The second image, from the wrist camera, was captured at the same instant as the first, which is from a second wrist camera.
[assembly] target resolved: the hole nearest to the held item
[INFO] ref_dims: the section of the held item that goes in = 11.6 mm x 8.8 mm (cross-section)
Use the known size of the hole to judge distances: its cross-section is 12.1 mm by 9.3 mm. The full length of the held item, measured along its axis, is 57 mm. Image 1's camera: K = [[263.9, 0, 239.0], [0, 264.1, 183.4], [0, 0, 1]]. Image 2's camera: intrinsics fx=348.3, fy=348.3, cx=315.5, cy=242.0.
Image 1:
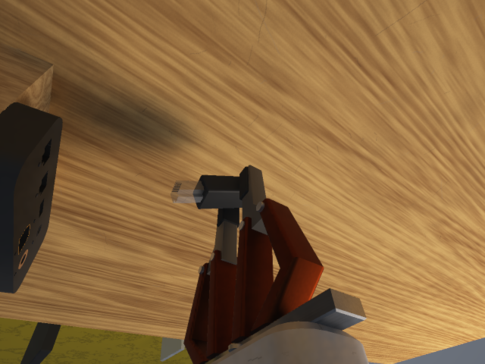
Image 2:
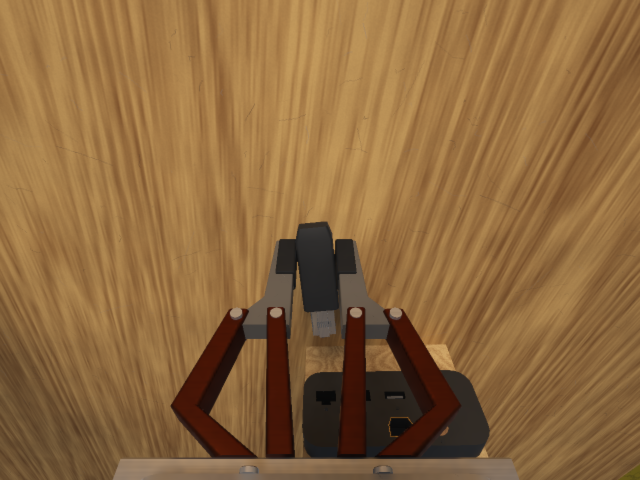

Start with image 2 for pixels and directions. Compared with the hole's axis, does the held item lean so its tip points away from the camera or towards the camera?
Towards

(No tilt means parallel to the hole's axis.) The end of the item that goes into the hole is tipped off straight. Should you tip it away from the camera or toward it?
away

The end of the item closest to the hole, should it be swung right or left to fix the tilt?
It should be swung left.

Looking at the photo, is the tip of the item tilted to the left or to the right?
To the right.

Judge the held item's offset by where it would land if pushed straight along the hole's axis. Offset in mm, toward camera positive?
1.3 mm

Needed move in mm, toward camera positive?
-1.3 mm

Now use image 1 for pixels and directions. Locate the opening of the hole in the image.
[47, 152]

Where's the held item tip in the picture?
[174, 191]

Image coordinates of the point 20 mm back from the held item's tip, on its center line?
[207, 192]

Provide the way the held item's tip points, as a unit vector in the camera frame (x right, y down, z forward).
[-0.83, -0.02, -0.55]

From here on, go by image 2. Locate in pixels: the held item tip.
[324, 331]

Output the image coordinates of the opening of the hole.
[326, 396]

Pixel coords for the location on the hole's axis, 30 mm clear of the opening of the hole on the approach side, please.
[325, 365]

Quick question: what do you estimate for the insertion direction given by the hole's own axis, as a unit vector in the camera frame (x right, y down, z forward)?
[0.03, 0.82, 0.57]

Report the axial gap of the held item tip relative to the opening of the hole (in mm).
60.1

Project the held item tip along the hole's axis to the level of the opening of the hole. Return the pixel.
[326, 398]

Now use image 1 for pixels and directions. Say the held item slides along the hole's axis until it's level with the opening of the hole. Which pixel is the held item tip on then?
[46, 154]
